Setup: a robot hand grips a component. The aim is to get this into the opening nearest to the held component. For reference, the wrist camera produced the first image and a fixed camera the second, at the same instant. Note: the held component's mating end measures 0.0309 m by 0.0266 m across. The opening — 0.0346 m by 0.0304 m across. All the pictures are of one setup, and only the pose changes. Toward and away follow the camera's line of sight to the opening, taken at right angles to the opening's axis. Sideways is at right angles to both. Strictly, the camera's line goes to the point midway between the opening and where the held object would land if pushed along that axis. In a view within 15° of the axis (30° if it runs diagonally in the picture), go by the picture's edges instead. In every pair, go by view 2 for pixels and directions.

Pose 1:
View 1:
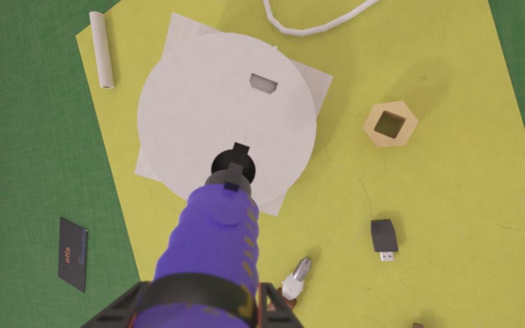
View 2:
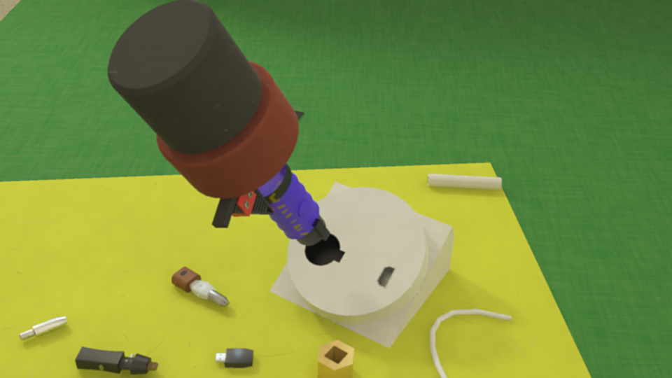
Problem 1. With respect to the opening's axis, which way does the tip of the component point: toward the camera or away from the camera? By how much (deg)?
Toward, 8 degrees
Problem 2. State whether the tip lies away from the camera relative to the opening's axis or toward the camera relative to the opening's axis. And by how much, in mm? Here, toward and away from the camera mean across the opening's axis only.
Away, 2.5 mm
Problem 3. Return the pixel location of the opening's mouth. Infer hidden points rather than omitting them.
(322,248)
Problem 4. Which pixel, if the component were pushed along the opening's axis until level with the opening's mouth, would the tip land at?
(320,247)

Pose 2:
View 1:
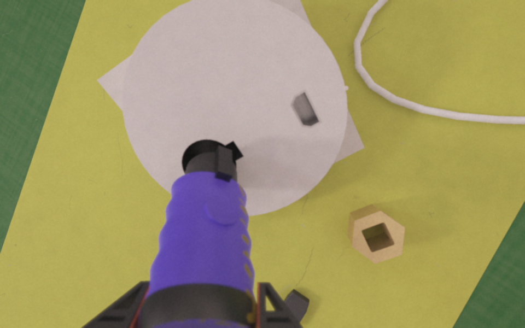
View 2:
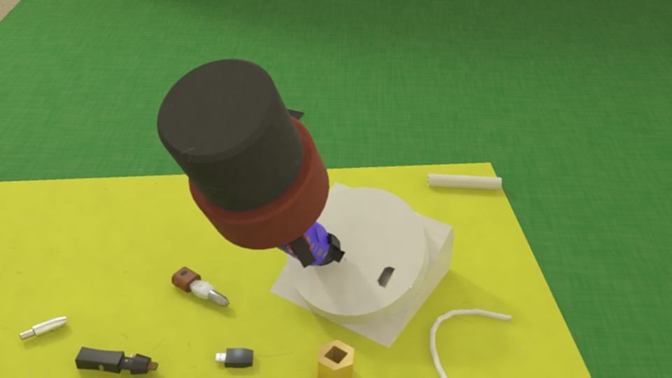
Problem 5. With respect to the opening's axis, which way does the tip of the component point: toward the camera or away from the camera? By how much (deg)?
Away, 7 degrees
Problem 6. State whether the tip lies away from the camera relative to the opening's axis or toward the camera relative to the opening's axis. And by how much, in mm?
Toward, 2.4 mm
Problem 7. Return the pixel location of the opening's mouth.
(322,248)
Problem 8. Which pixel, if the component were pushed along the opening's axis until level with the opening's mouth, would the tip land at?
(322,251)

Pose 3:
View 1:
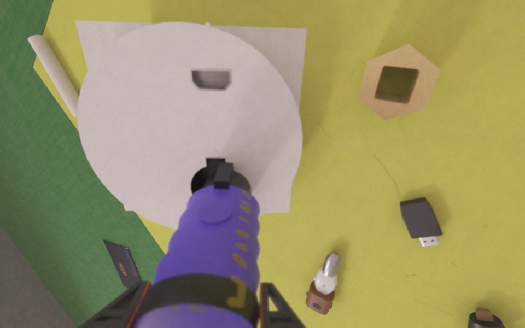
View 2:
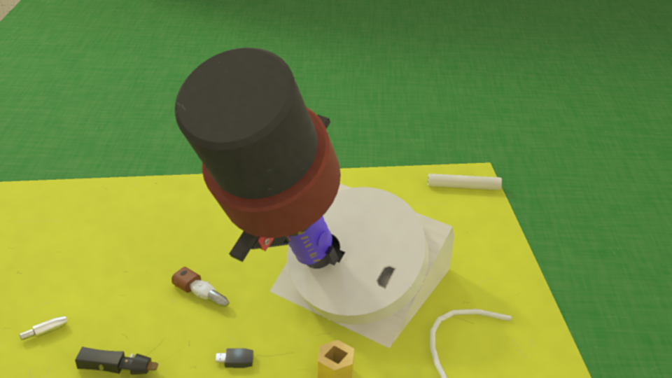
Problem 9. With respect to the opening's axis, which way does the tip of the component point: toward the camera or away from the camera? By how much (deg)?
Away, 1 degree
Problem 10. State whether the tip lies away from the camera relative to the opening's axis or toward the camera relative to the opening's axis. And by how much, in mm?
Toward, 3.7 mm
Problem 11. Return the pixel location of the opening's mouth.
(322,248)
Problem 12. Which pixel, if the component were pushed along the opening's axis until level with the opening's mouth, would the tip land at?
(319,255)

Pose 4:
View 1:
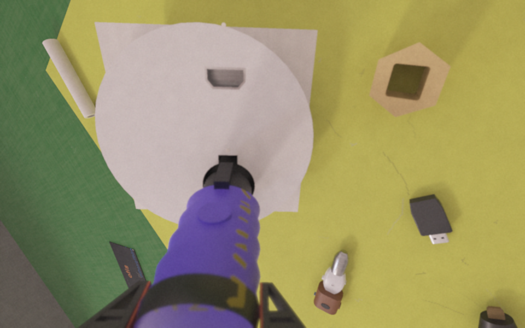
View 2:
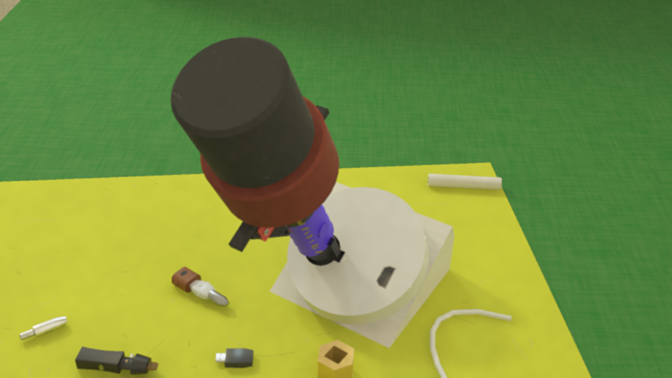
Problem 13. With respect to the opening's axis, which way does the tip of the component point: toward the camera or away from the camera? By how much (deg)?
0 degrees
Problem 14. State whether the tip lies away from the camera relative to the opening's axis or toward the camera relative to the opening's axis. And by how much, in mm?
0.0 mm
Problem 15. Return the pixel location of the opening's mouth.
(322,248)
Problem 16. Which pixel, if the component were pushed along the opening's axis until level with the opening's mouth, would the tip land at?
(322,248)

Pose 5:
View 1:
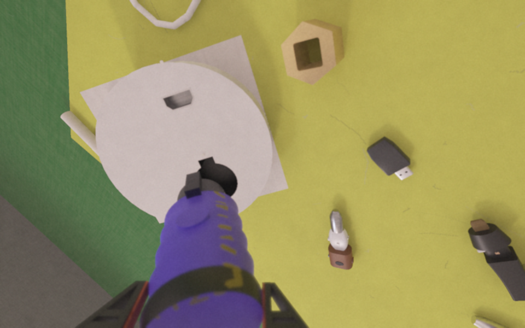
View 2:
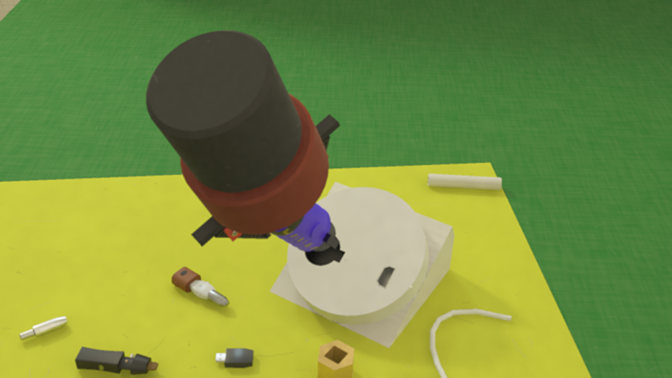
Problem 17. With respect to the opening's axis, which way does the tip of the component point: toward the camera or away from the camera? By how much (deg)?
Away, 8 degrees
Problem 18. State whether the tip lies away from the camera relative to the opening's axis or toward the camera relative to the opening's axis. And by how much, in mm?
Toward, 6.2 mm
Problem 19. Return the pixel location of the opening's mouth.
(322,248)
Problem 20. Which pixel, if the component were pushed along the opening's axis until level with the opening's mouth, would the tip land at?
(329,252)
